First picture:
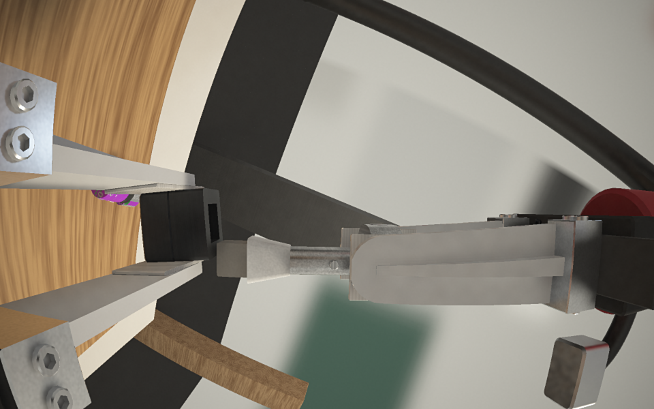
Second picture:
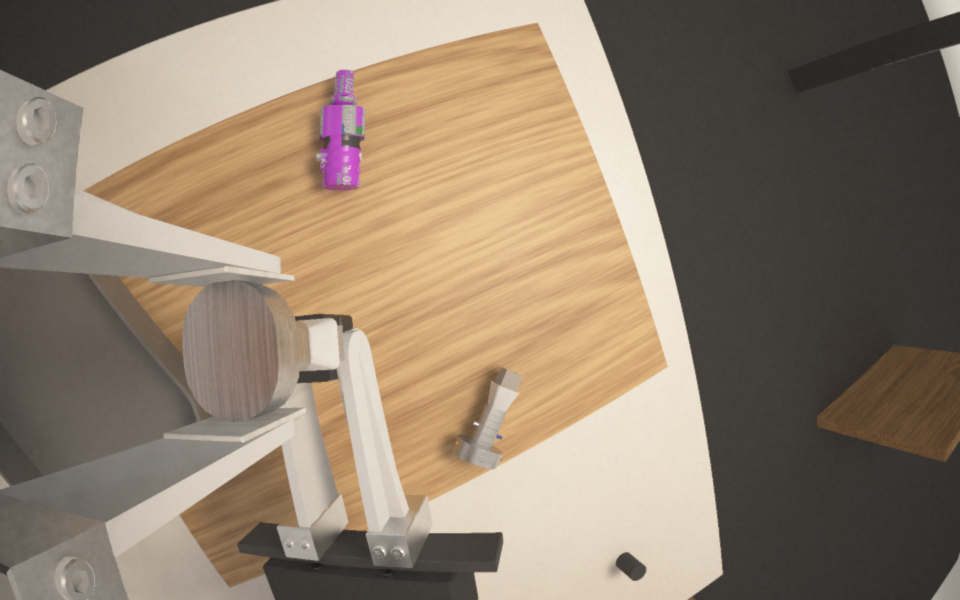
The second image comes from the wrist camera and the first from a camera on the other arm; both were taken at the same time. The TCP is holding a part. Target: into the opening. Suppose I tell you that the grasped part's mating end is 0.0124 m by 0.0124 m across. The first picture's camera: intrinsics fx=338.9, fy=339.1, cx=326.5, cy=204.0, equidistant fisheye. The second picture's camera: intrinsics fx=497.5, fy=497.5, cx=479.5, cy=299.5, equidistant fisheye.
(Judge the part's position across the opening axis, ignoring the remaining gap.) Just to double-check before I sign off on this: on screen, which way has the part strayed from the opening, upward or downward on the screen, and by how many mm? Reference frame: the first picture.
Downward, 13.4 mm

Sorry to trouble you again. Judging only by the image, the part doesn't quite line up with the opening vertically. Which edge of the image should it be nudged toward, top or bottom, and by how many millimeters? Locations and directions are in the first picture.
Top, 13.4 mm

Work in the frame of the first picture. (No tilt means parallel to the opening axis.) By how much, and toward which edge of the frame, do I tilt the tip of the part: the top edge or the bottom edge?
6° toward the bottom edge

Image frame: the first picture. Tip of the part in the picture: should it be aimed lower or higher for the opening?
lower

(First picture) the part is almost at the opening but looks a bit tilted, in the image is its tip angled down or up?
its tip is angled up.

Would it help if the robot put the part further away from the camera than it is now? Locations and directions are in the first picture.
No

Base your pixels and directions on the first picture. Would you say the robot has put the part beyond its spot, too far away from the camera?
Yes
